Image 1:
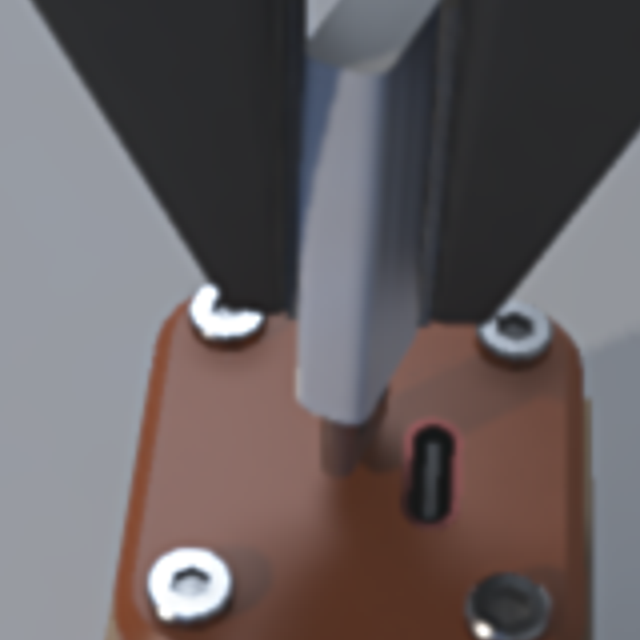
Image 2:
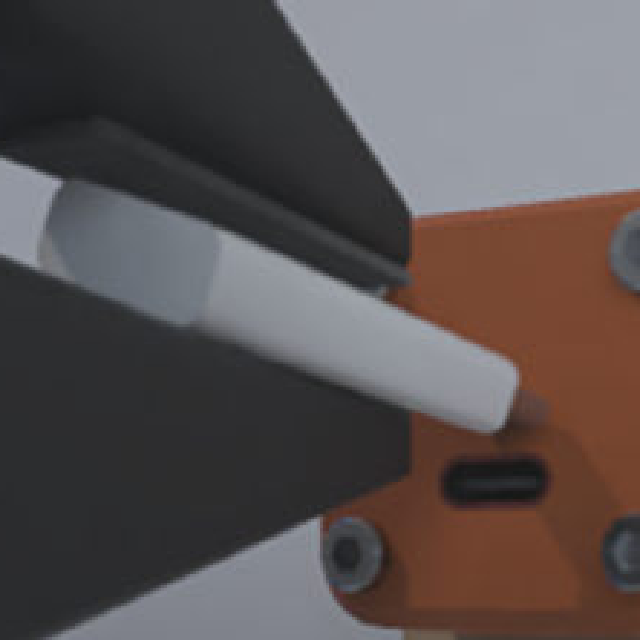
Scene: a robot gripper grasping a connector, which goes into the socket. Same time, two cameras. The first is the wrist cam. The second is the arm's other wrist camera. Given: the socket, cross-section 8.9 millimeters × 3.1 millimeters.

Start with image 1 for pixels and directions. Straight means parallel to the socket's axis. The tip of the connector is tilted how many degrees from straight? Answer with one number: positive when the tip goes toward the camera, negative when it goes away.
+4°

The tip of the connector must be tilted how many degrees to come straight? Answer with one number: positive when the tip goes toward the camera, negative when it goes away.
-4°

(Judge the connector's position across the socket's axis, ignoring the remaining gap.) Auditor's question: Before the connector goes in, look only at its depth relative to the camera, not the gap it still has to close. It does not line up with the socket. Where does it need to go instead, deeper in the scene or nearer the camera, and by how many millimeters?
Nearer the camera, 1.5 mm

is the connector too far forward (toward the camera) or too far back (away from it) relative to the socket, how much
too far back, 1.5 mm

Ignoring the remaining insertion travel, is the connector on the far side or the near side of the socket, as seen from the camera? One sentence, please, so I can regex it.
It is on the far side.

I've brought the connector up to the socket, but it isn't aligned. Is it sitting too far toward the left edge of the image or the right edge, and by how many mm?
The left edge, 5.7 mm

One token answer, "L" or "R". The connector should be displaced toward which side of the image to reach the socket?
R

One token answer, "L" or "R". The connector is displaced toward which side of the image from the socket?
L

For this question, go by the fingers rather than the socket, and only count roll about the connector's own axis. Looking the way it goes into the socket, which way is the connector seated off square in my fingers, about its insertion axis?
Clockwise

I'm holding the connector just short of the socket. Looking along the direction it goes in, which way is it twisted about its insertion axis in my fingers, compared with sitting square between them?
Clockwise

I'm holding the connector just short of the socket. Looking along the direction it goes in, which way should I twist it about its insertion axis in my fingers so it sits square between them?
Counterclockwise

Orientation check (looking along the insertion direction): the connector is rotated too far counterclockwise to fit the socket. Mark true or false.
False

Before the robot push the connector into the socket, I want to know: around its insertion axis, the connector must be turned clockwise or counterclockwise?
Counterclockwise

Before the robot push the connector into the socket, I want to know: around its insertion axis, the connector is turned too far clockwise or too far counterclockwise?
Too far clockwise
